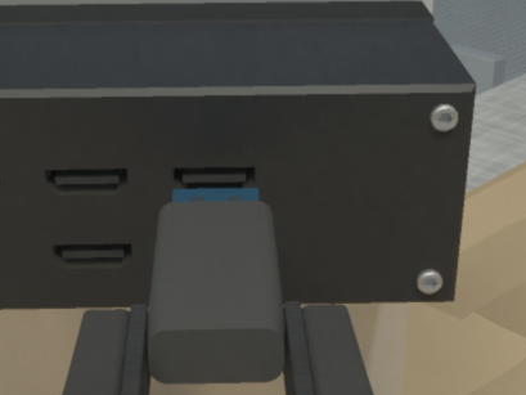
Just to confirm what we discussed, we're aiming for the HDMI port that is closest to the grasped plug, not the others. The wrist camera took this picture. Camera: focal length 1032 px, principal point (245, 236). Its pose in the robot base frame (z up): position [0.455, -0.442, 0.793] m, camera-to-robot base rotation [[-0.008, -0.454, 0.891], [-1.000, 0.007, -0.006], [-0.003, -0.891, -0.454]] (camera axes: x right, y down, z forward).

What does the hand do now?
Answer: Shift the grasped plug 2.0 mm farther from the camera. Then slide it straight in.
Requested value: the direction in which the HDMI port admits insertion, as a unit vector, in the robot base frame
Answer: [1.00, 0.02, 0.00]
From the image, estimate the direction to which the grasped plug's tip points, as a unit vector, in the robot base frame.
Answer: [1.00, 0.02, 0.00]
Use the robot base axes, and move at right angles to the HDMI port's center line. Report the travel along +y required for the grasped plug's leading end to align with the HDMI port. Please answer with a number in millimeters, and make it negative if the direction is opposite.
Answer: 0.3
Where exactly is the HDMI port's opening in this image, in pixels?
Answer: (214, 180)
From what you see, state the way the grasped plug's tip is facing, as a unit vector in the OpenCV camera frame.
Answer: [-0.03, -0.45, 0.89]
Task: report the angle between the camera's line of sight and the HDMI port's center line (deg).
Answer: 23.9°
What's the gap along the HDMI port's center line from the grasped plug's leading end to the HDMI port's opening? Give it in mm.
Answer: 12.7 mm
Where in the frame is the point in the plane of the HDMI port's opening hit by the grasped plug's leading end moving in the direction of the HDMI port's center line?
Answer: (215, 169)
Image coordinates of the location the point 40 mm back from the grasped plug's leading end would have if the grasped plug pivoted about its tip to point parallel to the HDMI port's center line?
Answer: (216, 328)
